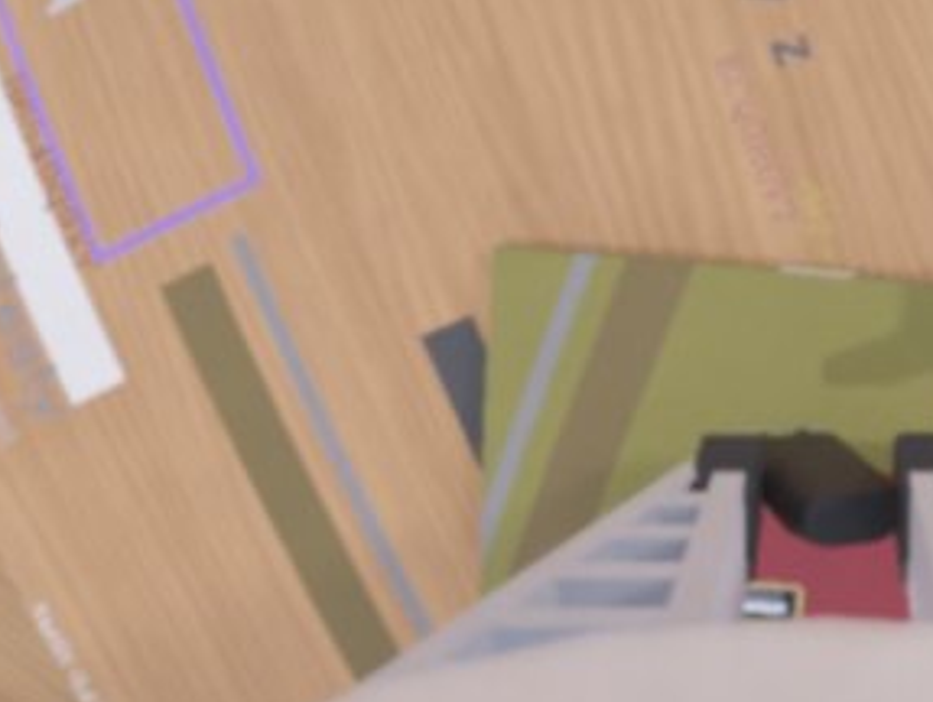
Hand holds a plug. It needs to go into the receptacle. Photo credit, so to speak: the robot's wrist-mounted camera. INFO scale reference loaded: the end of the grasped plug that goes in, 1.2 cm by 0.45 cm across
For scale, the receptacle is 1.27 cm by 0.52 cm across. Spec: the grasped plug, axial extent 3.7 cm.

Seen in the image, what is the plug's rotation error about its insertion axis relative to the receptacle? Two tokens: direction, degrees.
anticlockwise 7.1
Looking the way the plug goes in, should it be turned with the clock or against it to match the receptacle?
With it
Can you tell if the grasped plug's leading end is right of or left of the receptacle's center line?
Right
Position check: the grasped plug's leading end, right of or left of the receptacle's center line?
Right
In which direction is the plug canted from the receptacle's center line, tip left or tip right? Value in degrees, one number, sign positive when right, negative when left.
-8.6
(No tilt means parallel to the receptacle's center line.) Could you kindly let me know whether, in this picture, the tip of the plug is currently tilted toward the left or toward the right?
The tip is tilted toward the left.
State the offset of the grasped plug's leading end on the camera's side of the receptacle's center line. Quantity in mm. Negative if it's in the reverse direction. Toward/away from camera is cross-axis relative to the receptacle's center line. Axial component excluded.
24.9
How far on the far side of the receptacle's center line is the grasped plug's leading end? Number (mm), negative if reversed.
-24.9
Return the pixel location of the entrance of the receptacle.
[753, 603]
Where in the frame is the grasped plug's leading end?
[772, 438]
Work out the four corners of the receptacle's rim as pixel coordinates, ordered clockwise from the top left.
[712, 585], [798, 590], [794, 621], [709, 617]
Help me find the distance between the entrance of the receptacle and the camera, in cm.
18.7 cm
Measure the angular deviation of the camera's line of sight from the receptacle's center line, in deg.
24.7
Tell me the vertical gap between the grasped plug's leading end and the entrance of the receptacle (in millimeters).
2.6
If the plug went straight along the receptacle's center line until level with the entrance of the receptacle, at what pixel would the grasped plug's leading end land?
[770, 433]
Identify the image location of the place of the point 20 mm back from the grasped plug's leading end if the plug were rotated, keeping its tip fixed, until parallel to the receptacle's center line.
[788, 485]
